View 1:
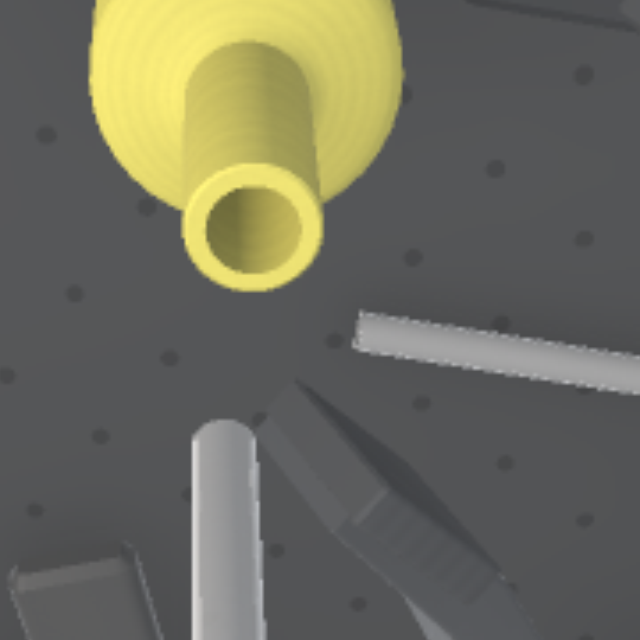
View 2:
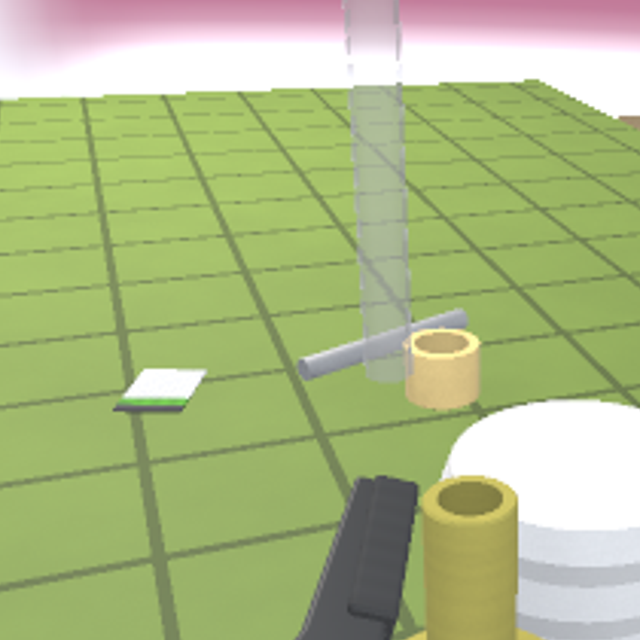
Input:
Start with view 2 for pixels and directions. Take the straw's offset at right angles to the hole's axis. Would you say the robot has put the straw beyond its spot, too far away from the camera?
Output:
No
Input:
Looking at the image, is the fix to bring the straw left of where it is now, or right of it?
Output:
The fix is to bring it right.
